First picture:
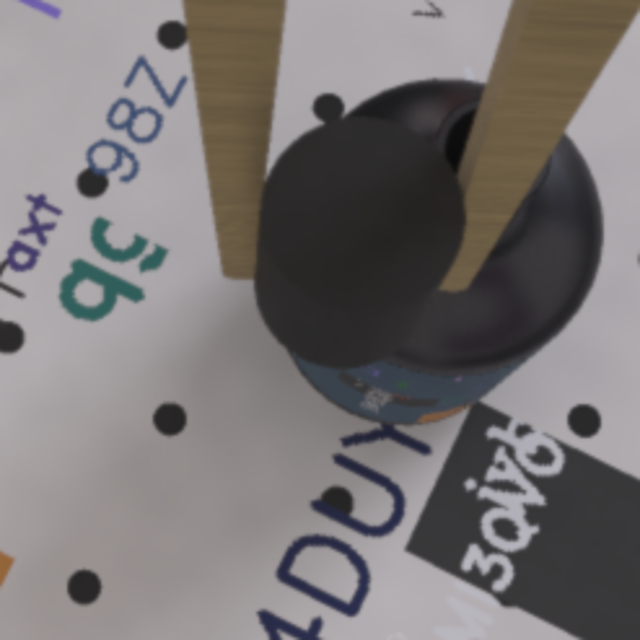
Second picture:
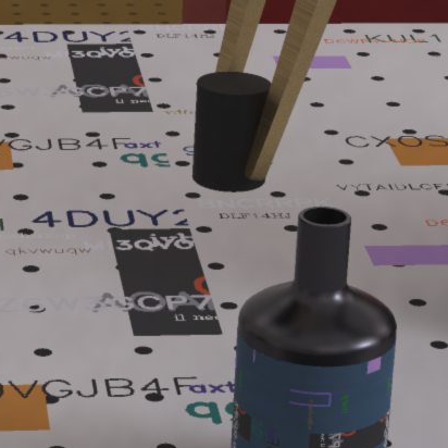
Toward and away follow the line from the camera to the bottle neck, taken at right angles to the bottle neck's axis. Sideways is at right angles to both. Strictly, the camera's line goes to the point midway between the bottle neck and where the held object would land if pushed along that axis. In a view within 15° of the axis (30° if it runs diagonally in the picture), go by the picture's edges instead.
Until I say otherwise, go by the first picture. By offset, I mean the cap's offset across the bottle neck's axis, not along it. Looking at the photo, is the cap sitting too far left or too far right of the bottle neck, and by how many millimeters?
Too far left, 8.3 mm
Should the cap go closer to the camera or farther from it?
Farther
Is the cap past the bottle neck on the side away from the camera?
No
